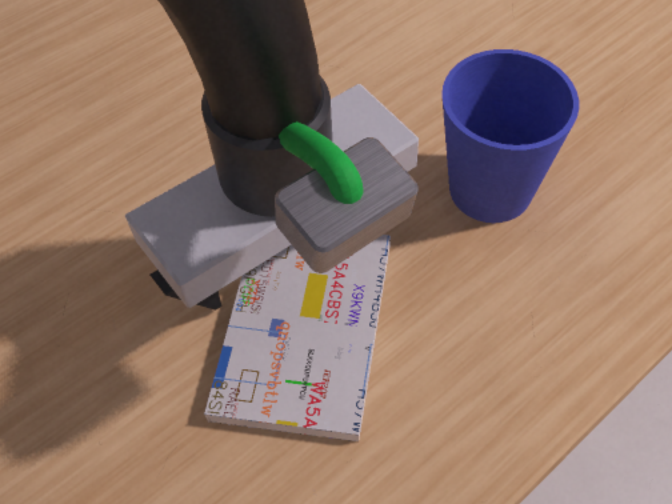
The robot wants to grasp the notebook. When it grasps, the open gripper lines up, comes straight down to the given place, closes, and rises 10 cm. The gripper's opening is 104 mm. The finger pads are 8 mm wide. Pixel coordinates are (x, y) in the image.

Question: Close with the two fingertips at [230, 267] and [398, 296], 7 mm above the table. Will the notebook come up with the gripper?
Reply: Yes
